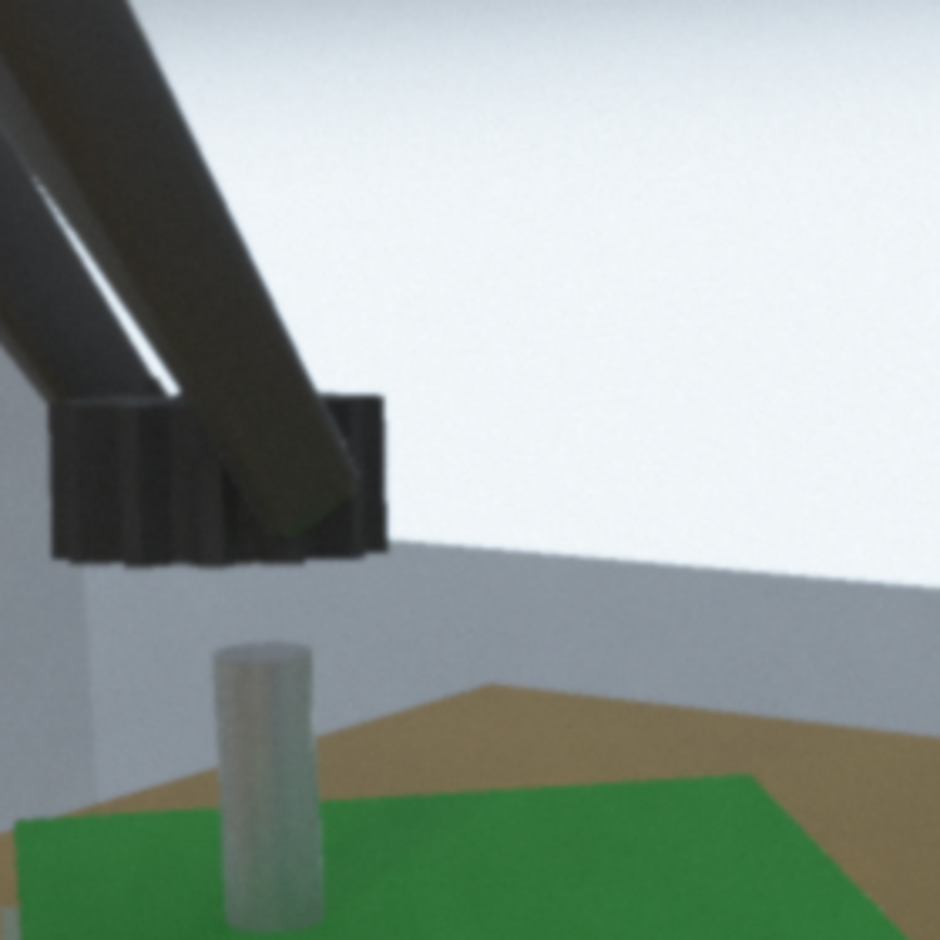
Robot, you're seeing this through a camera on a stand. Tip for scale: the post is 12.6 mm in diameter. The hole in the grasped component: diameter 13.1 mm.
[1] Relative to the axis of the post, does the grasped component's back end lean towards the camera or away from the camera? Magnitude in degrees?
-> 5 degrees away

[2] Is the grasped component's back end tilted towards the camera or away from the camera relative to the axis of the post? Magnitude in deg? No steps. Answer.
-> 5 degrees away

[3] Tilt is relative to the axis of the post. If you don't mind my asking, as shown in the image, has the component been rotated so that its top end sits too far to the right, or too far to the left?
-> Its top end sits 2° too far to the right.

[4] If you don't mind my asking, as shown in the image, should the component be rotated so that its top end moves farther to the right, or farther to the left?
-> Its top end should move 2° farther to the left.
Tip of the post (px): x=262, y=651
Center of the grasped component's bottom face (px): x=220, y=554
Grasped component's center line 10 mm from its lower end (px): x=218, y=475
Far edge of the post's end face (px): x=261, y=642

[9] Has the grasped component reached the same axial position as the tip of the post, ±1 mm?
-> No
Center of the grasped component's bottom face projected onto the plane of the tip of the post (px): x=225, y=654
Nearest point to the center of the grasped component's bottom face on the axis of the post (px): x=257, y=551
